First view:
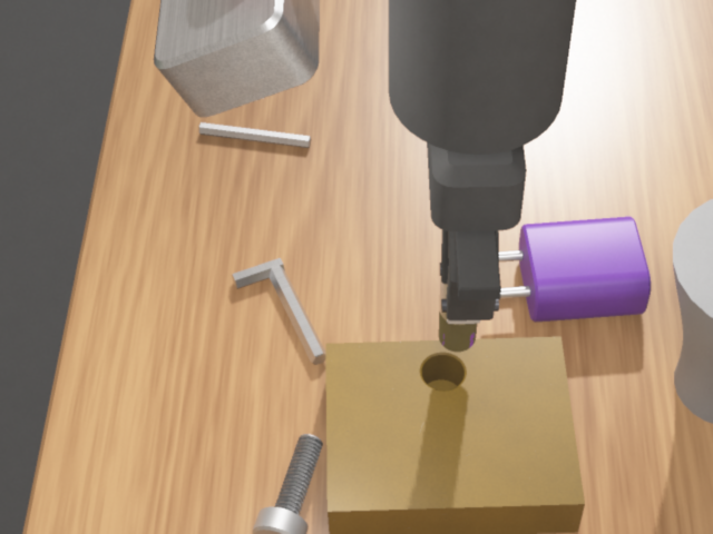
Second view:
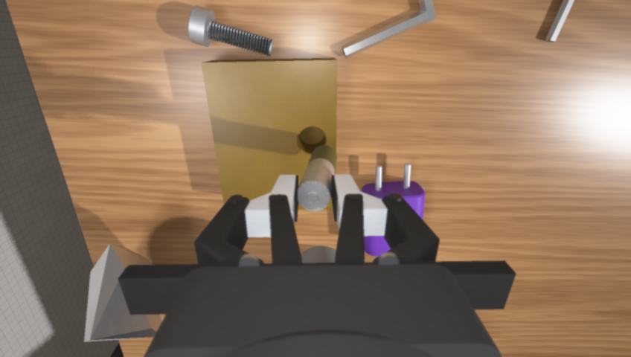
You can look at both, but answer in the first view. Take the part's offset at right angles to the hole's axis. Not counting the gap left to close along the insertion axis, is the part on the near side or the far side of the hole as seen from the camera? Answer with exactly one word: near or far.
far
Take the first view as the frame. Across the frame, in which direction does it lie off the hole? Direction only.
right
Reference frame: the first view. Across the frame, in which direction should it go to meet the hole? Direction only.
left
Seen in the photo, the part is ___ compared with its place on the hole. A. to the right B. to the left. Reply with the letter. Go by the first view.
A
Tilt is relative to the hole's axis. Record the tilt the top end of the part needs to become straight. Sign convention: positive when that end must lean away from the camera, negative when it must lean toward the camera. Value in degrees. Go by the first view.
8°
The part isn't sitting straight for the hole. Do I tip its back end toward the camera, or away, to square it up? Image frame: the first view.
Away
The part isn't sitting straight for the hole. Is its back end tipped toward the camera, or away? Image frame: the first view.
Toward
